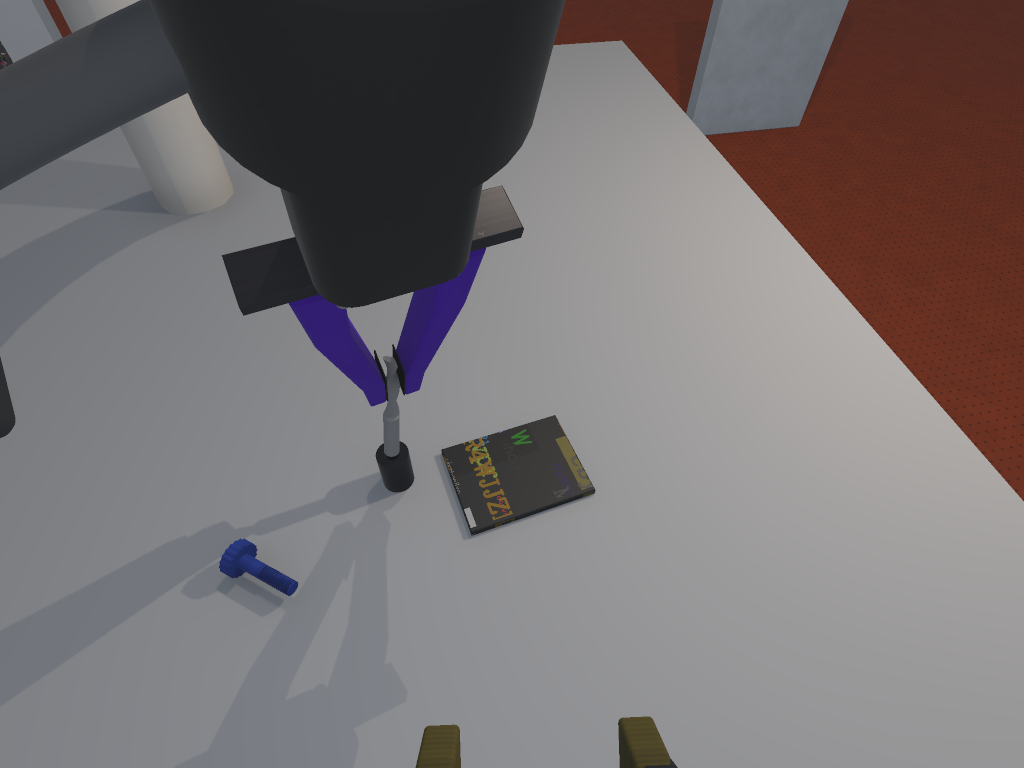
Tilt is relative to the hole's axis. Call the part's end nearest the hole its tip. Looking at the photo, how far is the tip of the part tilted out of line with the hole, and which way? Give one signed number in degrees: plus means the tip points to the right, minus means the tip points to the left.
-8.2°
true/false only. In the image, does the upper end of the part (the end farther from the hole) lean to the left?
false
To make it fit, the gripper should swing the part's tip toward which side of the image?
Right
